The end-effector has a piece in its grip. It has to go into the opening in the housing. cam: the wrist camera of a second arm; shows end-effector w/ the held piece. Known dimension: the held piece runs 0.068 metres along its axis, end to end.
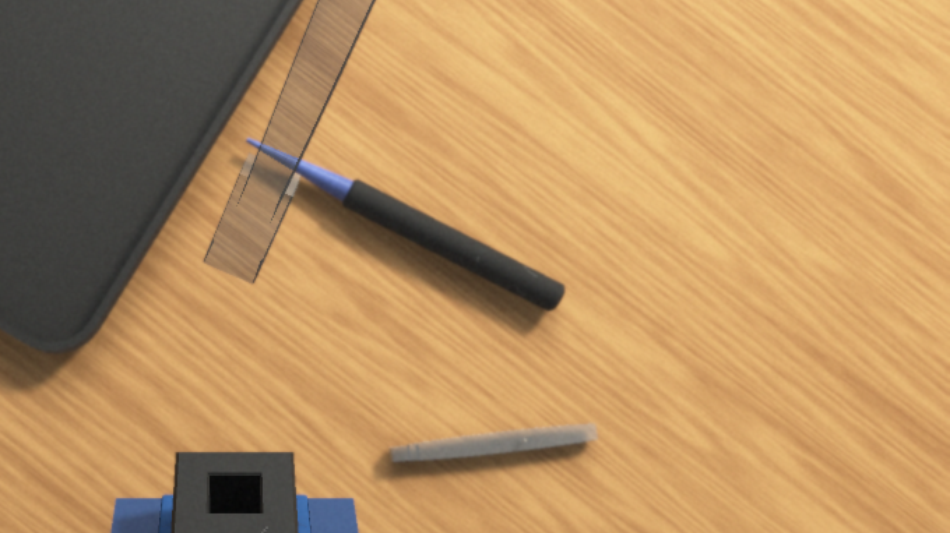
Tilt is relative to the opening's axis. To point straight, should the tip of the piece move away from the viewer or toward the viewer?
away
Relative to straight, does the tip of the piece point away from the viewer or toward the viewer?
toward
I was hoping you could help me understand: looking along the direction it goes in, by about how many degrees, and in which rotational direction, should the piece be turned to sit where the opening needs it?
12° counterclockwise
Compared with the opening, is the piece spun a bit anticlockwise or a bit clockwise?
clockwise
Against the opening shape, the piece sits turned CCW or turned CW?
CW
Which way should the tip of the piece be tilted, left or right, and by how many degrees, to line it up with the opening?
Right, 21 degrees
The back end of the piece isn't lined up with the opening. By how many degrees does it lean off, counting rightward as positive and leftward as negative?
+21°
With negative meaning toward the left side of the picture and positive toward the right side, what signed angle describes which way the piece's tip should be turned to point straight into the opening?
+21°
